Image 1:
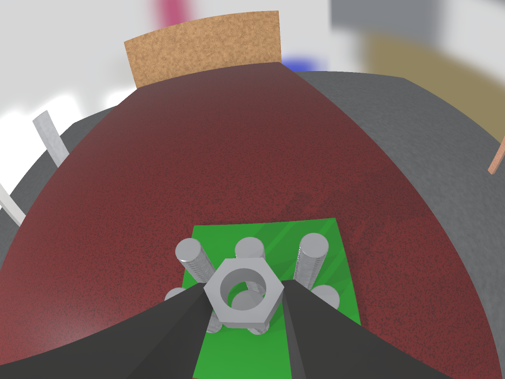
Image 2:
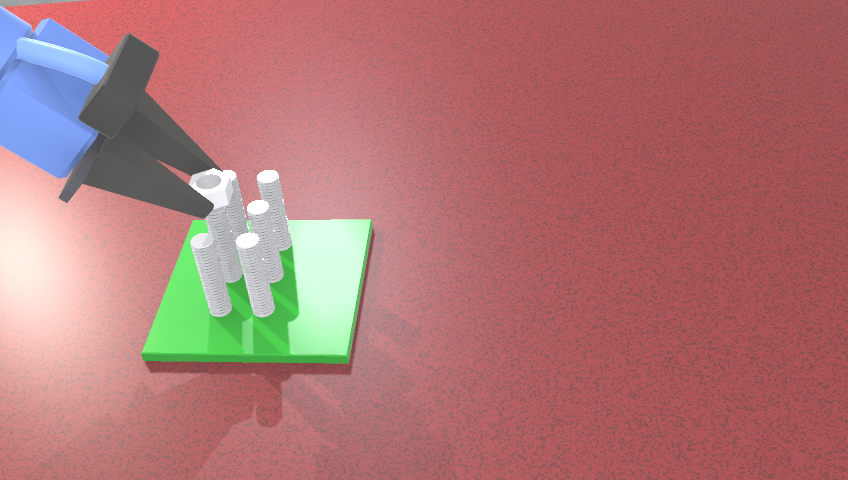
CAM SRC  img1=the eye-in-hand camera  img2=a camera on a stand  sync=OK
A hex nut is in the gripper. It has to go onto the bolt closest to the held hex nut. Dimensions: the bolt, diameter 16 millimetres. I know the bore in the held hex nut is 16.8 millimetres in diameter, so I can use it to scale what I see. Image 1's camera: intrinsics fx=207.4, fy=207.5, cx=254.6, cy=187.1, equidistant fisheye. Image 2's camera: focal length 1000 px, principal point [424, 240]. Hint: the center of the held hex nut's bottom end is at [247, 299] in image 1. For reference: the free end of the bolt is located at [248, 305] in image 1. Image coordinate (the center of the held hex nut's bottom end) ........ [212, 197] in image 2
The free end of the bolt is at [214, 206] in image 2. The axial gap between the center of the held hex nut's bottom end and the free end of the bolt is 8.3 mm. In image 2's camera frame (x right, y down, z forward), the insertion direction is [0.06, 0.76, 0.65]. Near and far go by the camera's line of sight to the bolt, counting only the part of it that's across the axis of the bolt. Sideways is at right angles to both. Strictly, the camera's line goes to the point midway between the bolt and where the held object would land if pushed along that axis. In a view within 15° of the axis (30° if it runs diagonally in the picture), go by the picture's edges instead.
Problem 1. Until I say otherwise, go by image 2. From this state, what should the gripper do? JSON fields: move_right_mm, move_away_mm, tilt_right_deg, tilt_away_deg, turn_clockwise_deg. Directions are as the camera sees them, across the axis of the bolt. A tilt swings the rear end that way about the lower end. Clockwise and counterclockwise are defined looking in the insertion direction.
{"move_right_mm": -0.4, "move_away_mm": 0.8, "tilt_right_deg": -1, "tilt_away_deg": 0, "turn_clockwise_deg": 0}
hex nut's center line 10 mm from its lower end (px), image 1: [244, 291]
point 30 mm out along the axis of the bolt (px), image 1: [237, 283]
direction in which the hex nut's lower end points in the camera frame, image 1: [0.09, 0.74, 0.67]
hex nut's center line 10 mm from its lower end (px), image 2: [209, 186]
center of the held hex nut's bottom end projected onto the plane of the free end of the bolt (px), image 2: [214, 207]
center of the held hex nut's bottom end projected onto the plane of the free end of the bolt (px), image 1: [249, 303]

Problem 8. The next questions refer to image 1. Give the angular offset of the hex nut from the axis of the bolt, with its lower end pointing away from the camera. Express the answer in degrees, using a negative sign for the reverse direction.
-1
